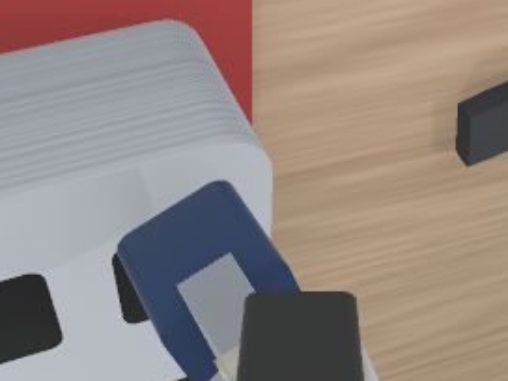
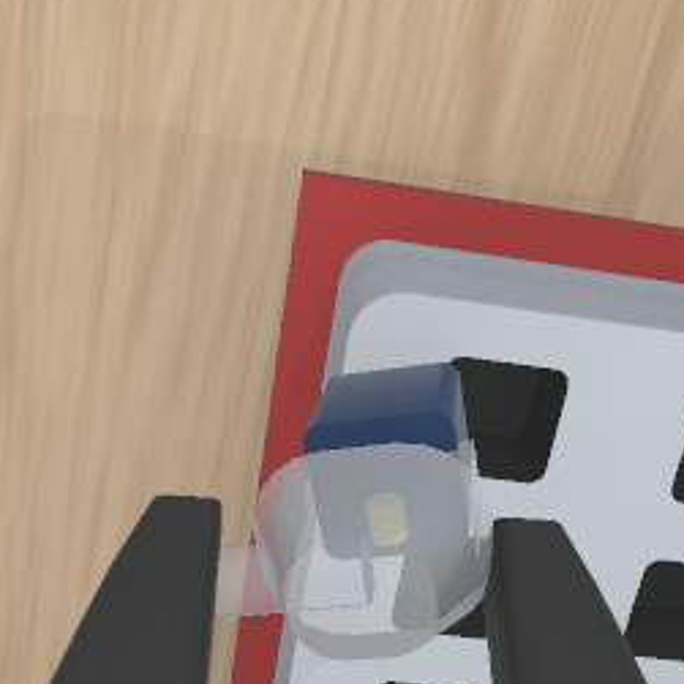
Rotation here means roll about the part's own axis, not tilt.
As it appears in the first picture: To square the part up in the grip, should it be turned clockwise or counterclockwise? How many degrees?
Clockwise, 15°
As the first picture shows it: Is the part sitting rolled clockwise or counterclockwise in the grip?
Counterclockwise
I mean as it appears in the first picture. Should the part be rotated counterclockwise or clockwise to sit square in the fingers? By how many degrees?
Clockwise, 15°
